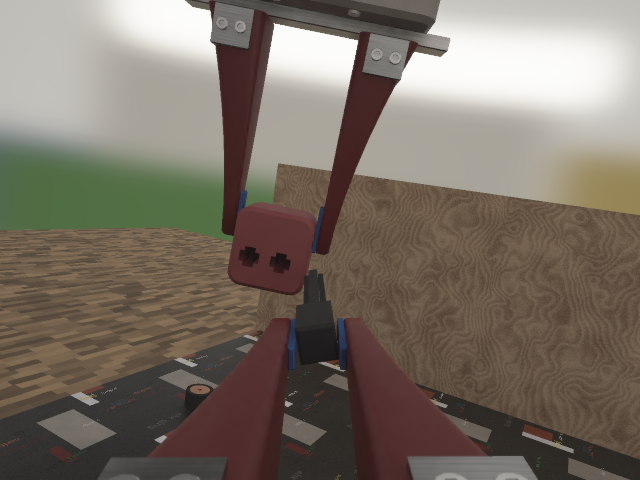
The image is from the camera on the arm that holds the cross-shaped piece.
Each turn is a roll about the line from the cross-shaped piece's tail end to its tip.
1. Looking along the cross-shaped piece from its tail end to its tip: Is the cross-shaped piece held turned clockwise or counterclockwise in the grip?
counterclockwise

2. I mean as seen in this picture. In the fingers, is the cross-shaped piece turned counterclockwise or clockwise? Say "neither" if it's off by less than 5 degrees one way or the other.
counterclockwise

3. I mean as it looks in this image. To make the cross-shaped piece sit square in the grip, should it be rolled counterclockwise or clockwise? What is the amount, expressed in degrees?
8.4 degrees clockwise
